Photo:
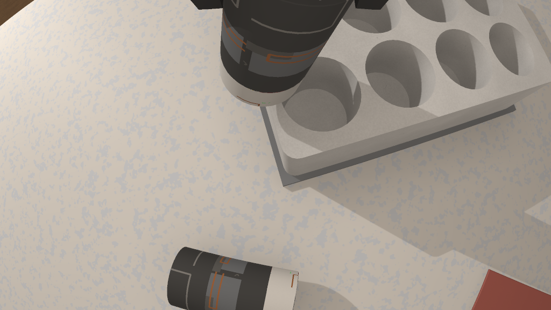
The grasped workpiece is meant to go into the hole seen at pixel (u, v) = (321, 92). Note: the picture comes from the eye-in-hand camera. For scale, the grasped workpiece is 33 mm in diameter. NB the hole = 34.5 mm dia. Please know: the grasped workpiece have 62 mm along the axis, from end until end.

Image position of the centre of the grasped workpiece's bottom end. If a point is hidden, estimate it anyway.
(261, 68)
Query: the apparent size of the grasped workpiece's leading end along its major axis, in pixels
82 px
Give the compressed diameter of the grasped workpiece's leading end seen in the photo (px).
72 px
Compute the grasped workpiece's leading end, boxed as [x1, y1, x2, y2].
[219, 34, 301, 106]
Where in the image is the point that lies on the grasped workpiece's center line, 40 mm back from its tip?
(281, 5)
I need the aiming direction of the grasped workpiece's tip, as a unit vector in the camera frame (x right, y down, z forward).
[-0.20, 0.21, 0.96]
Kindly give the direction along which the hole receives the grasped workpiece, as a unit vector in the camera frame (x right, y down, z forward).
[0.02, 0.21, 0.98]
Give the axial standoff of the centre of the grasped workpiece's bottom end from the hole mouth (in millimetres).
10 mm
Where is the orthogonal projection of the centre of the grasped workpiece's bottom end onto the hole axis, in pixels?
(323, 82)
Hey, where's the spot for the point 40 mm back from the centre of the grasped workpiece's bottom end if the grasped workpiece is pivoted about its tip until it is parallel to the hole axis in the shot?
(249, 4)
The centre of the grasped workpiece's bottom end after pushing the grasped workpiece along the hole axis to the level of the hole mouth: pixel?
(263, 79)
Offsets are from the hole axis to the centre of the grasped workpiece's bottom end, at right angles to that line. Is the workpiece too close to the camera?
No.
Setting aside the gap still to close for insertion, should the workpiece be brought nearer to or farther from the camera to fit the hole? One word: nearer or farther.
nearer
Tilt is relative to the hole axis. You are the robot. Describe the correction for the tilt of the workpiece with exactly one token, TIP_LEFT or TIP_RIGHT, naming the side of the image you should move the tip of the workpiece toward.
TIP_RIGHT
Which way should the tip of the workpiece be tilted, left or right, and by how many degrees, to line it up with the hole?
Right, 13.1 degrees
